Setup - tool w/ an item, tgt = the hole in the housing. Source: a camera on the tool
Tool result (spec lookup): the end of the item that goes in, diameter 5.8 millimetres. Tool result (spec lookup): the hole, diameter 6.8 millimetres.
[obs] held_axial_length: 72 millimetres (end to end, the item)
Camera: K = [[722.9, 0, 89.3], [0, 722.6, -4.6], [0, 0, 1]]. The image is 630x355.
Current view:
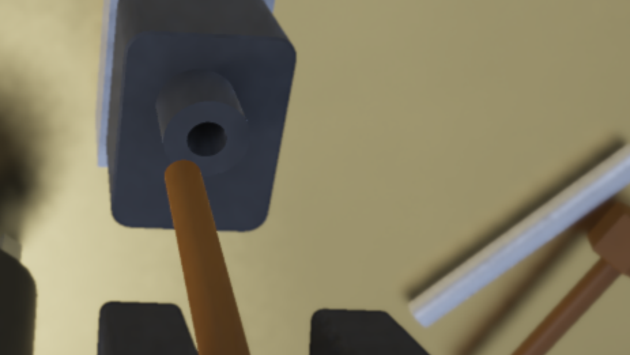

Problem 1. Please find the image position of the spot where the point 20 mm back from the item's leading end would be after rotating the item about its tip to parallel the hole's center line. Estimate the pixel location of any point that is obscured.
[203, 266]
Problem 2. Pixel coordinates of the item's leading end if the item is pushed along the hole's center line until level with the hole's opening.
[175, 145]
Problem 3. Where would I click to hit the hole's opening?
[206, 139]
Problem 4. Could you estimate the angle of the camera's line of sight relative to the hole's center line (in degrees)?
34
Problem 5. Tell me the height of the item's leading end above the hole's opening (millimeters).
8.5
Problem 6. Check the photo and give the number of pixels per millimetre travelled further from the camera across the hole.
5.1
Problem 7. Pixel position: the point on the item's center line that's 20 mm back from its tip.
[203, 266]
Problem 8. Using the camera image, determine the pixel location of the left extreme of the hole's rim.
[187, 144]
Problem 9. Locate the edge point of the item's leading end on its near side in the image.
[178, 160]
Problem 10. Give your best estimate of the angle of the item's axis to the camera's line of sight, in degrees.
36
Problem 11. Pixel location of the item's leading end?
[182, 175]
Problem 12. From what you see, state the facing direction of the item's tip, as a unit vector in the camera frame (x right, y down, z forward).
[-0.02, -0.37, 0.93]
